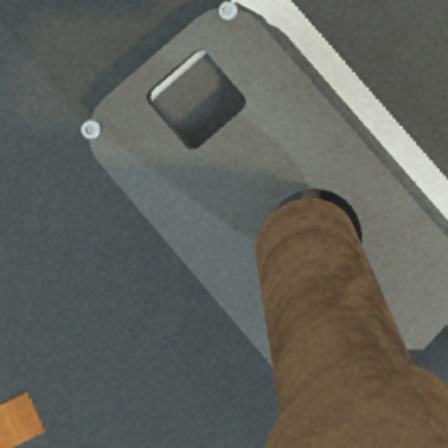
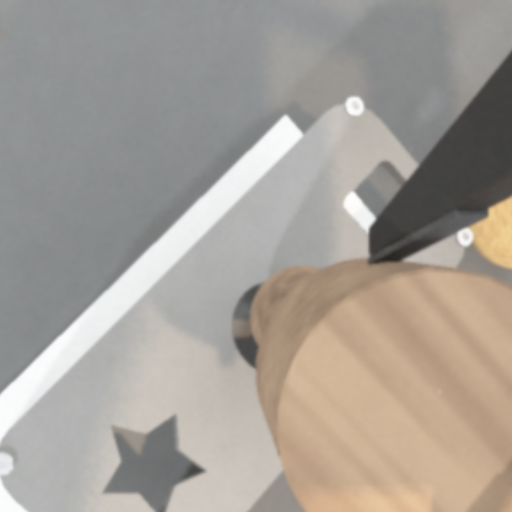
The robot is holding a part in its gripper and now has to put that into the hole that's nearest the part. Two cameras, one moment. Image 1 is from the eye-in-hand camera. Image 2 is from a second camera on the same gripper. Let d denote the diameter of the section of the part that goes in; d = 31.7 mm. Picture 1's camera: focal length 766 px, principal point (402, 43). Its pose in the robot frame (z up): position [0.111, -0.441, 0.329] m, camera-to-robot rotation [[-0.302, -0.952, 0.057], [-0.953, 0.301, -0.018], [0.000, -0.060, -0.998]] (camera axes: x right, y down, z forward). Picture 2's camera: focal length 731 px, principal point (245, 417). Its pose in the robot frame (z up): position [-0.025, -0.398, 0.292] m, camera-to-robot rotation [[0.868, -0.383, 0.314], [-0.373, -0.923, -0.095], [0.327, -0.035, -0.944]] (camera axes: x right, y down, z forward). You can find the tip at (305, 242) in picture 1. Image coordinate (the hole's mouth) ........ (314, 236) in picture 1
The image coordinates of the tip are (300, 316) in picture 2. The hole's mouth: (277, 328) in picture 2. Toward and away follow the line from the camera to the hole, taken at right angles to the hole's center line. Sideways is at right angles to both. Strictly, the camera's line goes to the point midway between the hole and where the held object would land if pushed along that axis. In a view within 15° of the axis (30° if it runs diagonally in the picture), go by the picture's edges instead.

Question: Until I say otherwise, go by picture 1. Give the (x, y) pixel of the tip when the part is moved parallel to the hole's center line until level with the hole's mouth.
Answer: (311, 232)
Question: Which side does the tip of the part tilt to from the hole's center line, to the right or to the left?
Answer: left
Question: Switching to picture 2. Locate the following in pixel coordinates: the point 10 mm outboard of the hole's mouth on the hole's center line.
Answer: (289, 323)
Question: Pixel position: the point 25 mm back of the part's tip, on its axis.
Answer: (312, 326)
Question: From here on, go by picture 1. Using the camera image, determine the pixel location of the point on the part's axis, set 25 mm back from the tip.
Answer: (317, 283)
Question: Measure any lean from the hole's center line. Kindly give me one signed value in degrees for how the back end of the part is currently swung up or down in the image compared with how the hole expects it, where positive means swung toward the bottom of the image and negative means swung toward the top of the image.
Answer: +16°
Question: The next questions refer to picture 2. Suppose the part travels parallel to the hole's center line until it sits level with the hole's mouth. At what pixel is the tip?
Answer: (281, 324)
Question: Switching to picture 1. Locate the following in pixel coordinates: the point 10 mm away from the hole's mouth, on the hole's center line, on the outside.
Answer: (310, 242)
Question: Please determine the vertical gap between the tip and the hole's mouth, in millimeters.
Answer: 16.4
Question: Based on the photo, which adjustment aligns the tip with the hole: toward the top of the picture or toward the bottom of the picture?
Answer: down
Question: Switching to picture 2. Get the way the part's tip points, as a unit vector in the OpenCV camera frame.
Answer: [-0.06, -0.25, 0.97]
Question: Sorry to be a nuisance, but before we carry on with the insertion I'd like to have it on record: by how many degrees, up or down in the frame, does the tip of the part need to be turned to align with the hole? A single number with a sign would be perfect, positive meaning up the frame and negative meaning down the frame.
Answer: -9°
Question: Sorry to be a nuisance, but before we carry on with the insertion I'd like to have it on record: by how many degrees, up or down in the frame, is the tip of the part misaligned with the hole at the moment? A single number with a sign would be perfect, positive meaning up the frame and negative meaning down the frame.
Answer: +9°
